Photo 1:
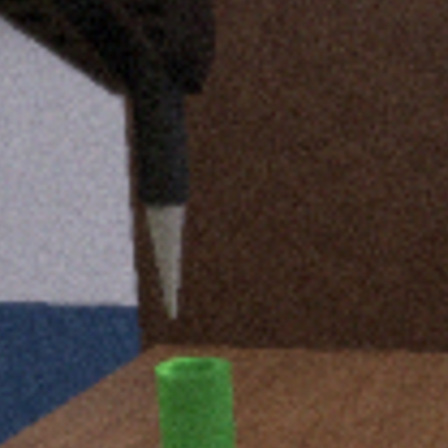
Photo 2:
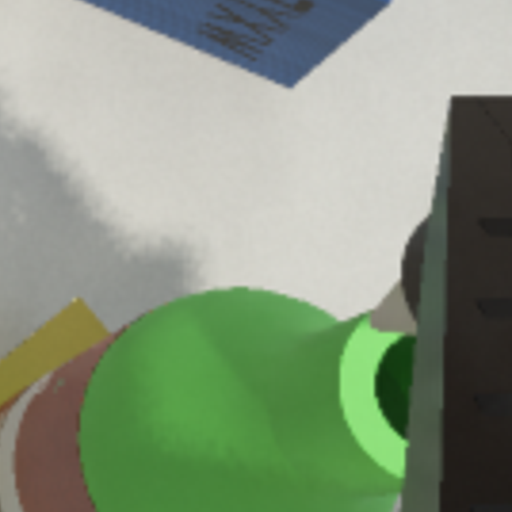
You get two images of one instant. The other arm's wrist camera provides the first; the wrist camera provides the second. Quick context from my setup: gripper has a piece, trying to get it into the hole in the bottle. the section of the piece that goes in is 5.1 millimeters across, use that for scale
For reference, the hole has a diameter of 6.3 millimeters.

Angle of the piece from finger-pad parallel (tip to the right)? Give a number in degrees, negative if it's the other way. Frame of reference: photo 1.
0.0

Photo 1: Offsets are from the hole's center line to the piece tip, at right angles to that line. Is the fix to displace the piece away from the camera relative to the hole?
No

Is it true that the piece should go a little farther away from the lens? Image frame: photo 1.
No

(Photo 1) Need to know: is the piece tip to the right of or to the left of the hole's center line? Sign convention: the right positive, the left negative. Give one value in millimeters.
-2
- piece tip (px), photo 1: (172,316)
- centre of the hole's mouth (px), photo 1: (192,366)
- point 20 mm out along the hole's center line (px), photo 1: (182,219)
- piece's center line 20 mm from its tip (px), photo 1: (162,171)
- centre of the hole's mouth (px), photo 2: (433,390)
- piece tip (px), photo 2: (377,321)
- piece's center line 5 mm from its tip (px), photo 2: (406,310)
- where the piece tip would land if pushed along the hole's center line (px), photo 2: (346,333)
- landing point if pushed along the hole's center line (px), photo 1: (175,358)

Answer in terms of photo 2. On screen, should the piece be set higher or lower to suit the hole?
lower
